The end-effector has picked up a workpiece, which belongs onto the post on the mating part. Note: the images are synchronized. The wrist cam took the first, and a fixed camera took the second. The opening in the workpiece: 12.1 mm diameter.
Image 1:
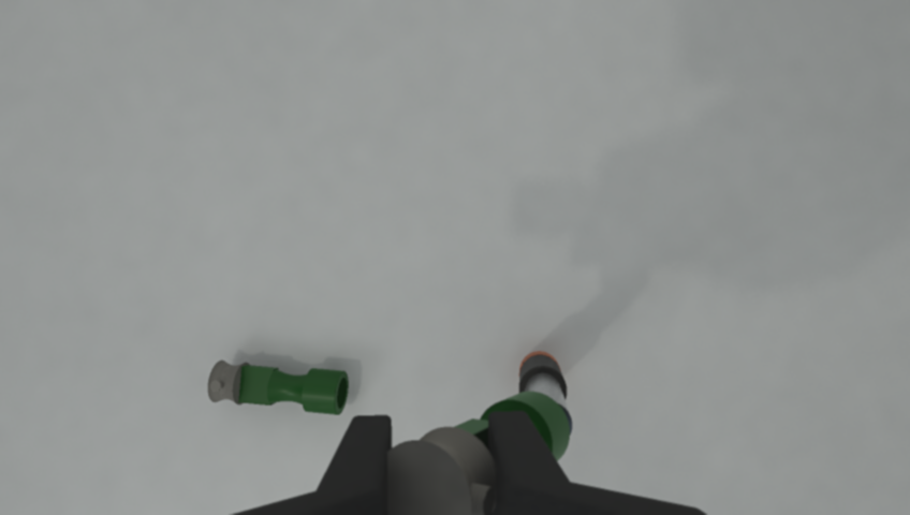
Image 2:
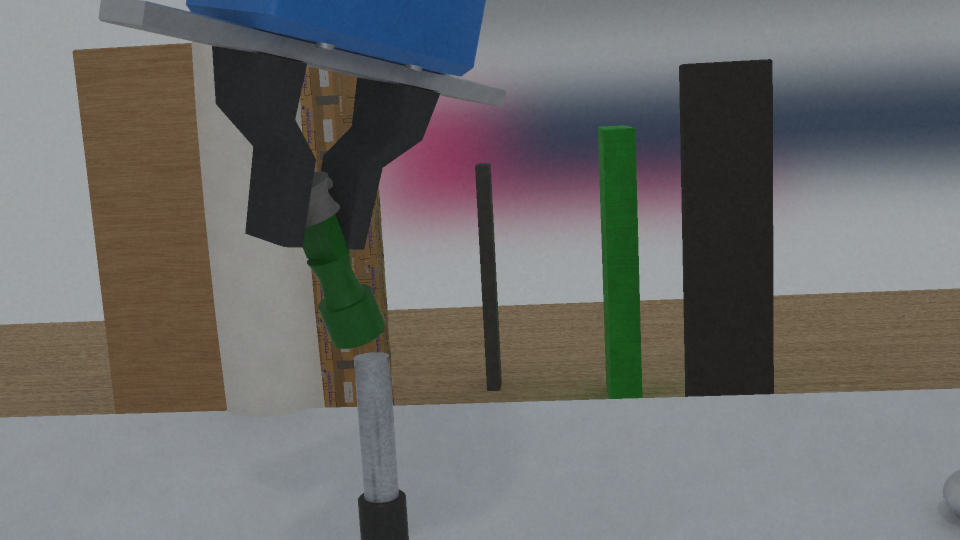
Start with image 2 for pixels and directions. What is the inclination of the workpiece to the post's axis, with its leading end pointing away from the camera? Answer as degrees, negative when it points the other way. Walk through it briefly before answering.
If it were straight, the workpiece would be seen about 77° from end-on
It's seen about 65° from end-on
Its back end leans 77 - 65 = 12° toward the camera, so its leading end points away from the camera
Answer: +12

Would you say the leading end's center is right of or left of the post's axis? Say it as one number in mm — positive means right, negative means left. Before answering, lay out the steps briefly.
Leading end at [359, 334], post at [371, 356]
Gap along the axis ≈ 7.9 mm
Pushed straight on, it lands at [361, 359]
Its miss has a component of 10.6 px left
Scale that way ≈ 3.23 px/mm
Offset = 10.6 / 3.23 = 3.3 mm
Answer: -3.3

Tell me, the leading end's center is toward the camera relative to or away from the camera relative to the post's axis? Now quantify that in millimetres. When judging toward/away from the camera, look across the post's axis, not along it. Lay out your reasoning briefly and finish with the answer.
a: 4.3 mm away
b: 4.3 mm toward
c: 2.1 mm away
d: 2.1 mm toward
Image 2: leading end at [359, 334], post at [371, 356]
Image 1: leading end at [533, 429], post at [549, 424]
Let g be the gap along the axis, d the offset away from image 2's camera, and s the offset to the right in image 2
s ≈ -3.3 mm
In image 2 it looks 7.2 mm out along the axis: 0.97 g + 0.24 d = 7.2
In image 1 it looks -3.7 mm across the axis (right is positive): 0.79 d + 0.61 s = -3.7
Solving: g = 8.0 mm, d = -2.1 mm
Answer: d

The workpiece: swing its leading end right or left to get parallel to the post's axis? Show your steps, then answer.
Leading end at [359, 334]
30 mm back along its center line: [325, 248]
If it were straight, that would be at [351, 238]
The difference has a component of 26.6 px left
At about 3.36 px/mm, that's 26.6 / 3.36 = 7.9 mm
Its back end leans asin(7.9 / 30) = 15° that way, so its leading end points right
Answer: left

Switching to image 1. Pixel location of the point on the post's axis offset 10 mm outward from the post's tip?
[551, 434]

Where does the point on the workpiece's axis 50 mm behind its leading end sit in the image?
[424, 495]

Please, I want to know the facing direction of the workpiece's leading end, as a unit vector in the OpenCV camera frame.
[0.44, 0.06, 0.89]

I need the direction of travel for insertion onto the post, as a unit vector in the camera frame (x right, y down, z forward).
[0.11, 0.05, 0.99]

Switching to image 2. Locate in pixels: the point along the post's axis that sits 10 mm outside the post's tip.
[369, 325]

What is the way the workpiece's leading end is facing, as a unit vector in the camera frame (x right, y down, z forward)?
[0.28, 0.87, 0.40]

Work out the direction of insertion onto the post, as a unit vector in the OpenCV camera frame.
[0.05, 0.98, 0.17]

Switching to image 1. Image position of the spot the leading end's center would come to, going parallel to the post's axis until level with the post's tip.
[533, 421]
